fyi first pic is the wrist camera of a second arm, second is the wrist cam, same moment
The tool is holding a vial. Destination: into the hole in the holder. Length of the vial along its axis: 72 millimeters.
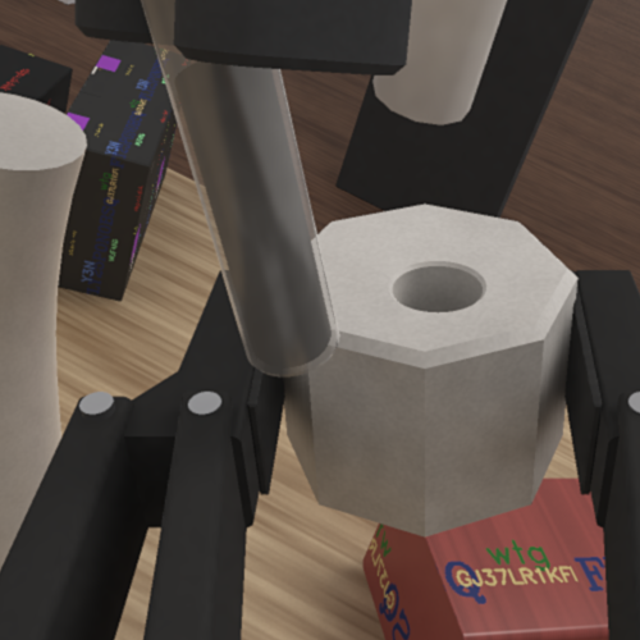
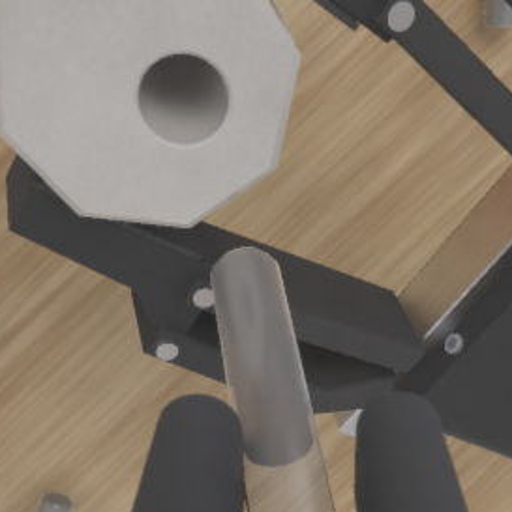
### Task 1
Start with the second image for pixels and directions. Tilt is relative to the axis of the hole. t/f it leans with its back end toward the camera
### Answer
false

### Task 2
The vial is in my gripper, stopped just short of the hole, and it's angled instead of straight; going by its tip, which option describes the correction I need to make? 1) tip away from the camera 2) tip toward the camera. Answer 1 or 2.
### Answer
1

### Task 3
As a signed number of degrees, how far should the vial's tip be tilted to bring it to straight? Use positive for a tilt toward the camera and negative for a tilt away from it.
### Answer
-7.8°

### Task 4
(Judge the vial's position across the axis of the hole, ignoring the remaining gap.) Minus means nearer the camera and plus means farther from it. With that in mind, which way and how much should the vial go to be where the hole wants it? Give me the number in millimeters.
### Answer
-30.1 mm

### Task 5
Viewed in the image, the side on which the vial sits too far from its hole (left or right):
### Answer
Right

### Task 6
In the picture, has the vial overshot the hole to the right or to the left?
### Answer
It has overshot to the right.

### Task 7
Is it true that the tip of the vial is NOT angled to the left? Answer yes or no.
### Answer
yes

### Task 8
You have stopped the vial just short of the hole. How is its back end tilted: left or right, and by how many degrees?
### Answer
Left, 2.3°
